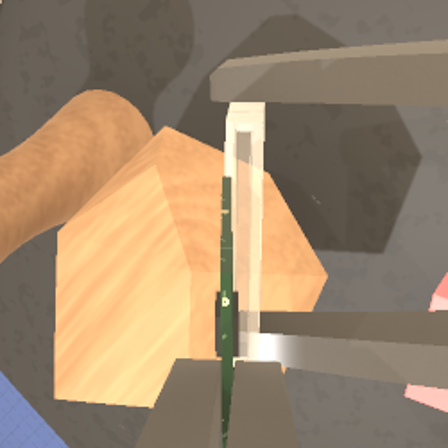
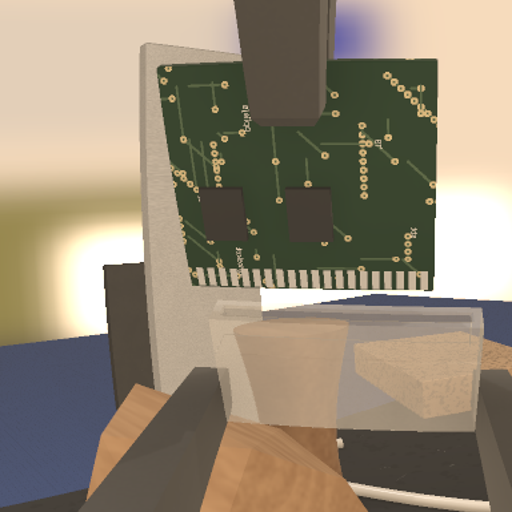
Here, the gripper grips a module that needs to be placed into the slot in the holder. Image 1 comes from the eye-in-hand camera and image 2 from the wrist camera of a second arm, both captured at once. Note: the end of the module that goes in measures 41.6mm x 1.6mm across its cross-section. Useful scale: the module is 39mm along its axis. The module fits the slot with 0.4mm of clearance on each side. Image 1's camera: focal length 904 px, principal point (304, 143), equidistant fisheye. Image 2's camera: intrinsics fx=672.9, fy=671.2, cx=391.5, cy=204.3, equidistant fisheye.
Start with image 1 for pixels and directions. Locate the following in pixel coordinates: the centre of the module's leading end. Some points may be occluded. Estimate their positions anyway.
(227, 291)

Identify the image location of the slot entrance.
(241, 250)

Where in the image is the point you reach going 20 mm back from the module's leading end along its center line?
(227, 346)

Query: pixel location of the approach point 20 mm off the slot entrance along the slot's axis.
(236, 299)

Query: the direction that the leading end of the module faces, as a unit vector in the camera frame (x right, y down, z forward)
[-0.08, -0.27, 0.96]

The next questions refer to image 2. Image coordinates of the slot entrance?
(345, 314)

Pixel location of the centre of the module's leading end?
(310, 287)

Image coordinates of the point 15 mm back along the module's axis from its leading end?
(303, 208)

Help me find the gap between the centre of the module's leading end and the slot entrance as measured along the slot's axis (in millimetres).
3.8

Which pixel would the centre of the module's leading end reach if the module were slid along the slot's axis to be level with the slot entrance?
(311, 306)

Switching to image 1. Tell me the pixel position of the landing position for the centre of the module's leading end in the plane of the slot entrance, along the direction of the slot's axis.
(228, 282)

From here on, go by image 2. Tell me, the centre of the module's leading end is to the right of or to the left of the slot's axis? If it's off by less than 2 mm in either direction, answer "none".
Left

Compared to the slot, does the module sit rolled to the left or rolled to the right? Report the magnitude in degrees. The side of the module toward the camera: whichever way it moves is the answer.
0 degrees

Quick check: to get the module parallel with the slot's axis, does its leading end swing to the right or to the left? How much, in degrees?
1 degree left

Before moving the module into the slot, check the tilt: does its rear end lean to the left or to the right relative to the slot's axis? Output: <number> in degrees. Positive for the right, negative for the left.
-1

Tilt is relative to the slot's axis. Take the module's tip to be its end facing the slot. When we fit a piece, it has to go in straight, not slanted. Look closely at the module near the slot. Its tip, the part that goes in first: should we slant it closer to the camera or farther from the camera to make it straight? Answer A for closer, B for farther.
A

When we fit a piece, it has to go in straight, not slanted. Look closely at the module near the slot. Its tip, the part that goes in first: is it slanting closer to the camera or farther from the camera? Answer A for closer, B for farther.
B

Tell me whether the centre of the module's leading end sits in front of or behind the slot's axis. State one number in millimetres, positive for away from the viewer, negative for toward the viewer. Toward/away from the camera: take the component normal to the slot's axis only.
3.3

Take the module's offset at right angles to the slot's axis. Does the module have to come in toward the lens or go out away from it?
in
